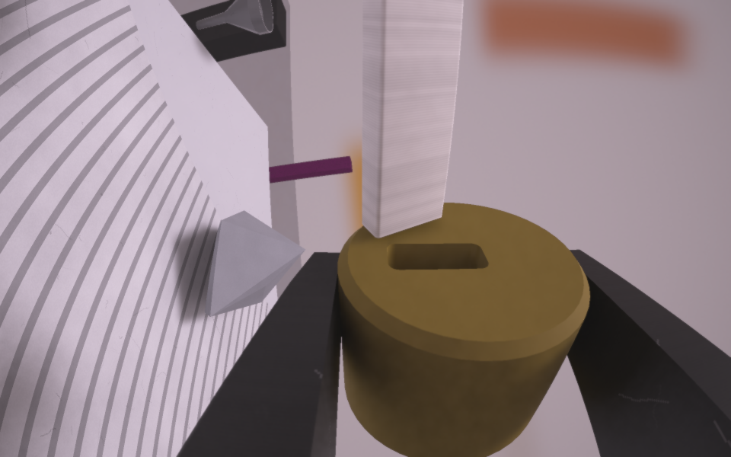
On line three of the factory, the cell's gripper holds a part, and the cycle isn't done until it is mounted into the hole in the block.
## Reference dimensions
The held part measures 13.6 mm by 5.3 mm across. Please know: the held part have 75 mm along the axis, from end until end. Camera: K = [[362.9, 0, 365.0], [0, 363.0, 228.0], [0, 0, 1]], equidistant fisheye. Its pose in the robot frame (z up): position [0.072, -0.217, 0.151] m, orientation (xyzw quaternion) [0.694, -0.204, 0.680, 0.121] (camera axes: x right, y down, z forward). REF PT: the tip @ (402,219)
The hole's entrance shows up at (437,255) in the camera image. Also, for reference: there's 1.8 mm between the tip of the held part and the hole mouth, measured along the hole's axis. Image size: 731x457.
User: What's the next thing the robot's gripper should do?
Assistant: Swing the part's back end 5° to the far side, pivoting on its tip. Roll it 29° clockwise, as seen from its back end. Shift the part 6 mm right and 8 mm to the near side. Then push it straight in.

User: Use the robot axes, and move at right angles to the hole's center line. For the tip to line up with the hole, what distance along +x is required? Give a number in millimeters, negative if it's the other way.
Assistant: -9

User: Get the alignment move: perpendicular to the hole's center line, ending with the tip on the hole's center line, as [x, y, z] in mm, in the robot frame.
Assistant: [-8.6, -0.9, 4.5]

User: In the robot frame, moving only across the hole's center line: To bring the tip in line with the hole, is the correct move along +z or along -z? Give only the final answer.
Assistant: +z

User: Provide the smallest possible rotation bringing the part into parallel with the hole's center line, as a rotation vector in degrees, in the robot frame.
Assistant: [0, 1, -6]
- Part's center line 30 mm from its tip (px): (413,36)
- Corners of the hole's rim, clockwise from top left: (386,243), (478,243), (491,268), (388,269)
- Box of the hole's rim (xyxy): [386, 243, 491, 269]
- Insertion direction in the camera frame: [0.00, 0.87, 0.48]
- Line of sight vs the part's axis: 57°
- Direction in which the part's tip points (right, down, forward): [-0.01, 0.82, 0.57]
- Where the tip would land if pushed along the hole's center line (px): (402,228)
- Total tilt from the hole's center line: 6°
